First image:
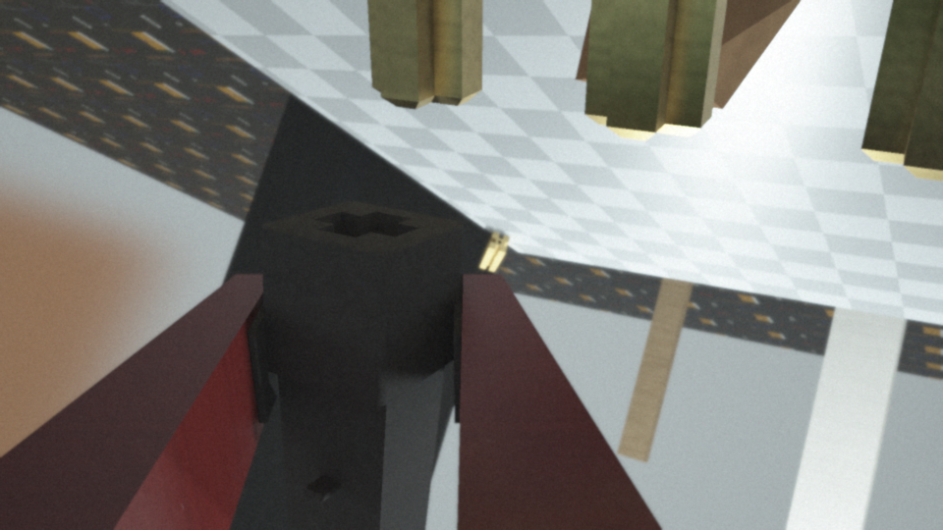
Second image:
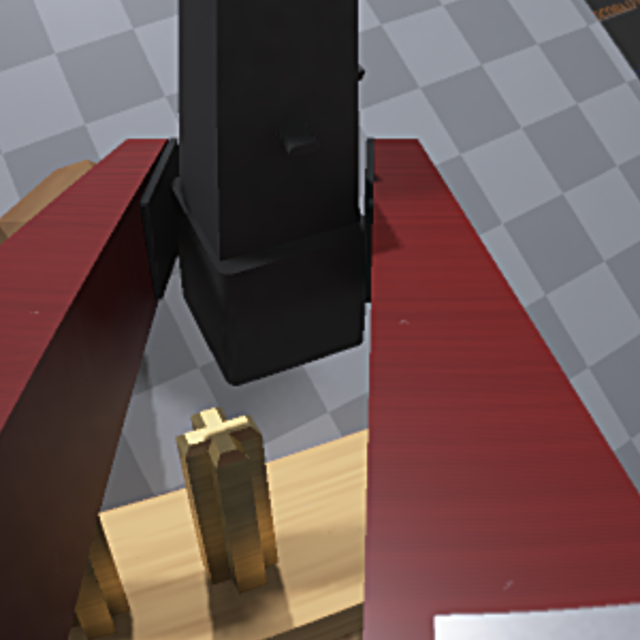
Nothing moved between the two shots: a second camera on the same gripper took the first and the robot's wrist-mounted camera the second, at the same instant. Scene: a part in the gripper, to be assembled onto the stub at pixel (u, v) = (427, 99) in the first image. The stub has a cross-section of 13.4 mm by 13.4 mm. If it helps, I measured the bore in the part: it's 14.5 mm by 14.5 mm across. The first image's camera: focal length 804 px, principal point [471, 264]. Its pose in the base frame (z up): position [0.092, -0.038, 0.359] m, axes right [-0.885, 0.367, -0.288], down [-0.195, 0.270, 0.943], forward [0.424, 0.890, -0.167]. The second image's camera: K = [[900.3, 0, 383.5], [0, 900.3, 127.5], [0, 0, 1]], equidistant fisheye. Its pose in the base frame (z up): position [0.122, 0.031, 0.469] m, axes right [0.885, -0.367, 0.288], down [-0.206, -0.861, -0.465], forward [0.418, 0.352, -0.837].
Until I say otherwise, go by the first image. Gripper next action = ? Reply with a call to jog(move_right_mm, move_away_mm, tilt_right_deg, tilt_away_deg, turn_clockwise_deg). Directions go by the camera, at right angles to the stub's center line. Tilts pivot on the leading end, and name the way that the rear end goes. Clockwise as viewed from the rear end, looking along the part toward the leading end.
jog(9.1, -6.0, 4, 8, 1)
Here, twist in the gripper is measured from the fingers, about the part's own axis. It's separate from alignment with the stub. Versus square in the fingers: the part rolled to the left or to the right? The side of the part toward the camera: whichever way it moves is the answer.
Left
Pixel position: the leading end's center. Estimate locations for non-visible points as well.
[366, 223]
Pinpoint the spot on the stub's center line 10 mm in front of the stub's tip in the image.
[428, 171]
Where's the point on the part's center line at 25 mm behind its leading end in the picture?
[362, 378]
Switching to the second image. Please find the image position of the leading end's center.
[270, 317]
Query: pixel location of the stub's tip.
[217, 430]
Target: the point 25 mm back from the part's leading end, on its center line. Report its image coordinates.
[267, 189]
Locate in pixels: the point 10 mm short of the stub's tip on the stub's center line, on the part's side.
[210, 385]
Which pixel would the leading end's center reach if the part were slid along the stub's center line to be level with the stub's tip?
[279, 411]
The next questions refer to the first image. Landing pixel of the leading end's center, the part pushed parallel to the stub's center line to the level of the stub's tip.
[358, 90]
